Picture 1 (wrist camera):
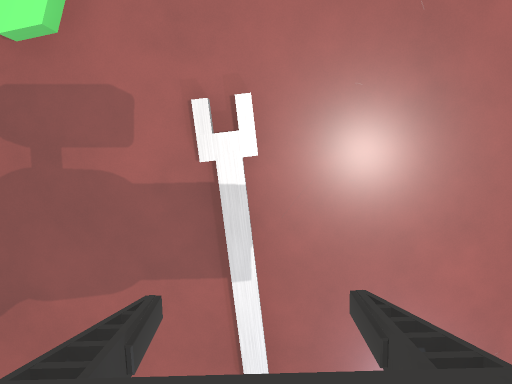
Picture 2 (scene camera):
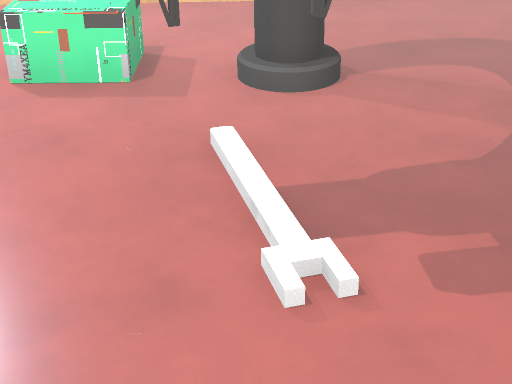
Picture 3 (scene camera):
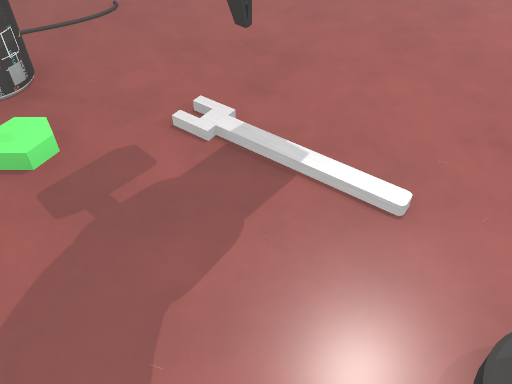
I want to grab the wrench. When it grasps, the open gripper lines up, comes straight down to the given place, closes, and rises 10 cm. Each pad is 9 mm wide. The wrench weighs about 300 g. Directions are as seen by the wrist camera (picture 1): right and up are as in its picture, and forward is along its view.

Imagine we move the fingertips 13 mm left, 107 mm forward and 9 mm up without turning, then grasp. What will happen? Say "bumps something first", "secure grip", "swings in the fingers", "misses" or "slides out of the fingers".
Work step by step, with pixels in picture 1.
Open fingertips: (184, 240) and (287, 238)
Their height above the table: 6 mm
Way in: clear.
The fingers overlap it by 4 mm from their tips.
Width at the pads: 17 mm
Once gripped, the pads press on it about 5° from head-on.
Weight: about 300 g
Center of mass: (239, 237), 1 mm horizontally from the middle of where it's gripped
The pads can hold that.
Answer: secure grip

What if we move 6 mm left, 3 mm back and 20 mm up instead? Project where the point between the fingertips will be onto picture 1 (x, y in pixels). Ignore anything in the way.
(238, 250)

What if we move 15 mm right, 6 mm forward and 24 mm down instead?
(296, 361)
